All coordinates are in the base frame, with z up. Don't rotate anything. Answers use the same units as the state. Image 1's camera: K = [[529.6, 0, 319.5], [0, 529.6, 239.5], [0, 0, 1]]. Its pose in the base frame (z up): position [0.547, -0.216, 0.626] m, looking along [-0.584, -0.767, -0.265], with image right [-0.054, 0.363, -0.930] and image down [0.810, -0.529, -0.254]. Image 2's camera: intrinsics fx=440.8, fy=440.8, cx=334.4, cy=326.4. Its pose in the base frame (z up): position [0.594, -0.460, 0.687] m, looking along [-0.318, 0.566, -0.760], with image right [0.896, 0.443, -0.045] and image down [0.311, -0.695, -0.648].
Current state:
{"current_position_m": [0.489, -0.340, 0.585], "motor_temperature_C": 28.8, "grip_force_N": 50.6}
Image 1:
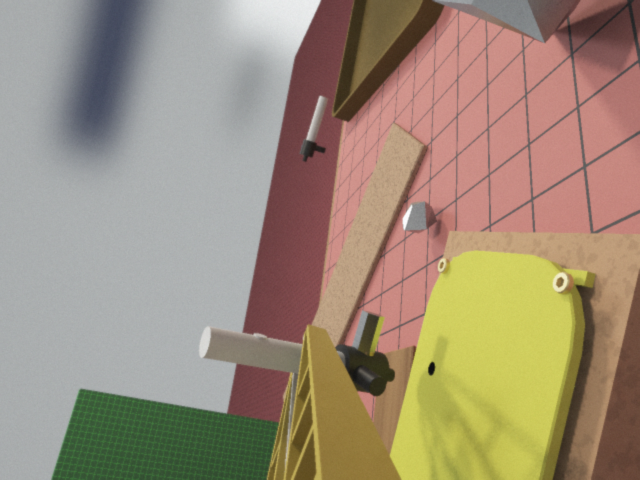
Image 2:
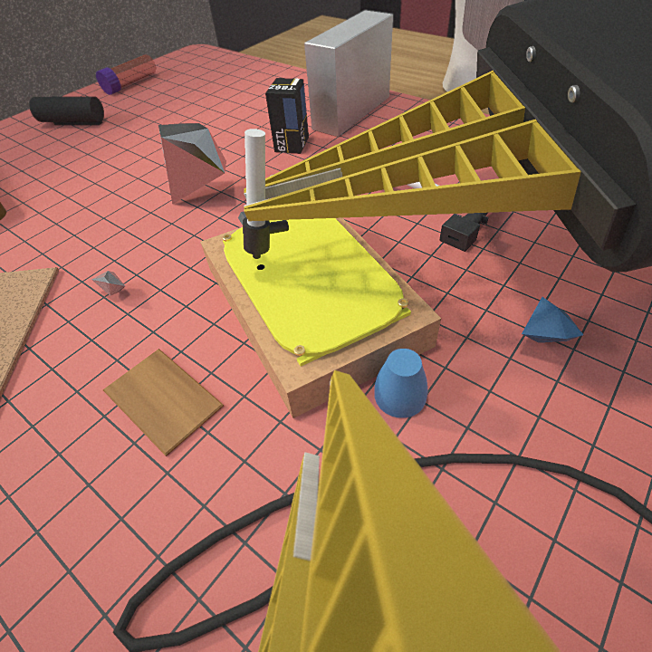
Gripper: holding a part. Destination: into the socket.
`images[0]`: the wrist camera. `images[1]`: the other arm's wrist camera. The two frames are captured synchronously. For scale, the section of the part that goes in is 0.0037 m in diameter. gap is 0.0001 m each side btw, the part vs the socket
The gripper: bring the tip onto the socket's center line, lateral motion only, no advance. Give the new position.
[0.486, -0.336, 0.585]
